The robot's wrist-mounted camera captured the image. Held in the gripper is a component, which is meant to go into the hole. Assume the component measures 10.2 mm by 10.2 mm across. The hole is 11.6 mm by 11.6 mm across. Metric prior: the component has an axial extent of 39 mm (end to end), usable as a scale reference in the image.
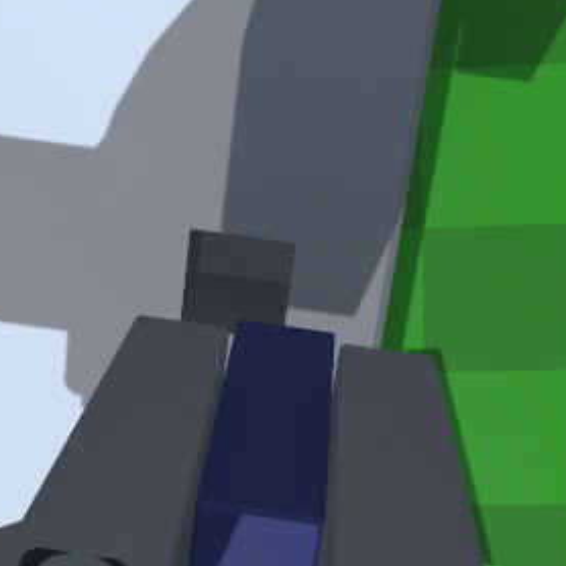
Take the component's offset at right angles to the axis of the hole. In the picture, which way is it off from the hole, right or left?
right
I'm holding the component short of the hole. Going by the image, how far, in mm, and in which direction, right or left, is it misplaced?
6.4 mm, right
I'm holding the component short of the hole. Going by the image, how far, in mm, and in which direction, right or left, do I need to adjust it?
6.4 mm, left
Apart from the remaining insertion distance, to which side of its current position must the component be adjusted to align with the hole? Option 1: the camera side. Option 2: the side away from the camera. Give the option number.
1
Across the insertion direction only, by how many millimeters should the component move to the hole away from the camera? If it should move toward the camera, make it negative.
-4.6 mm
